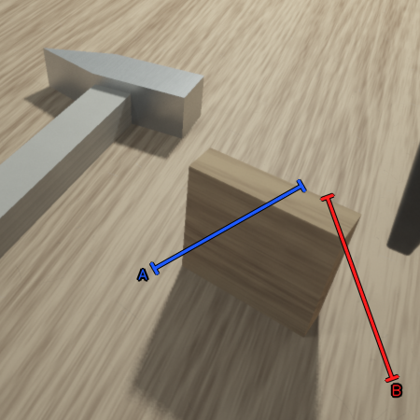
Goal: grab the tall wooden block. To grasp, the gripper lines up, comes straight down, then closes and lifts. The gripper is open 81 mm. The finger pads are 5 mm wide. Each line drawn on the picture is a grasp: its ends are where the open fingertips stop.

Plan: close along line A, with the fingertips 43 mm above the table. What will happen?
It's held firmly, and lifts cleanly.
